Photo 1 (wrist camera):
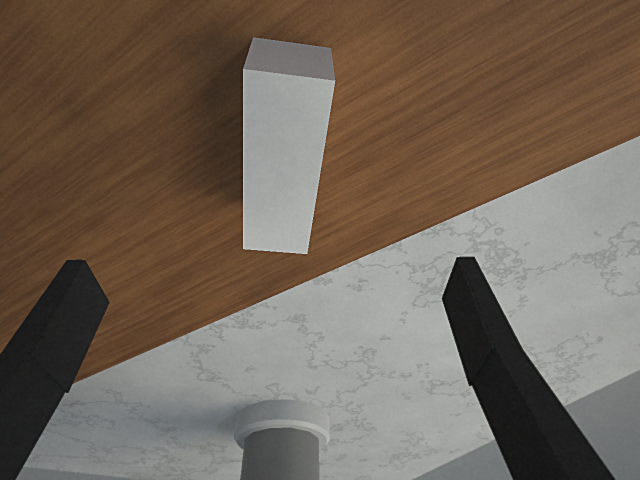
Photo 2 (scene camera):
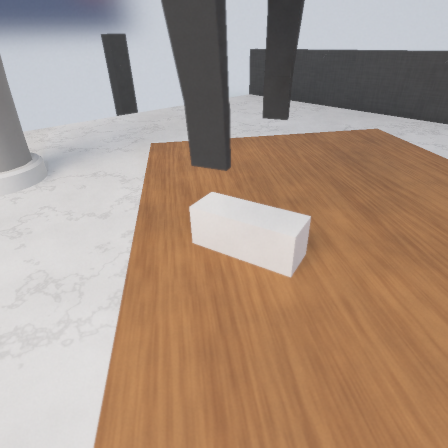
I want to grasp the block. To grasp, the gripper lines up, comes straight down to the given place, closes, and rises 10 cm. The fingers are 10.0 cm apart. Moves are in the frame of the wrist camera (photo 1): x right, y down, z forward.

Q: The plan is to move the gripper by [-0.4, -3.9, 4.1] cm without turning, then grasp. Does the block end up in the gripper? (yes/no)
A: yes

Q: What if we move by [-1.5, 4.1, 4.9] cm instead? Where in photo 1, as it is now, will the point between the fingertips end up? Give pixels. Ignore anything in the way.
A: [251, 367]

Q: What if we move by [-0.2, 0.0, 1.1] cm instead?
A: [271, 276]

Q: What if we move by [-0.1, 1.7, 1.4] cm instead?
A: [276, 329]

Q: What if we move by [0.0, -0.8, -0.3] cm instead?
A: [274, 252]

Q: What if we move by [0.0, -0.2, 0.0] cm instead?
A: [275, 272]

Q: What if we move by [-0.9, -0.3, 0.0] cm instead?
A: [243, 269]
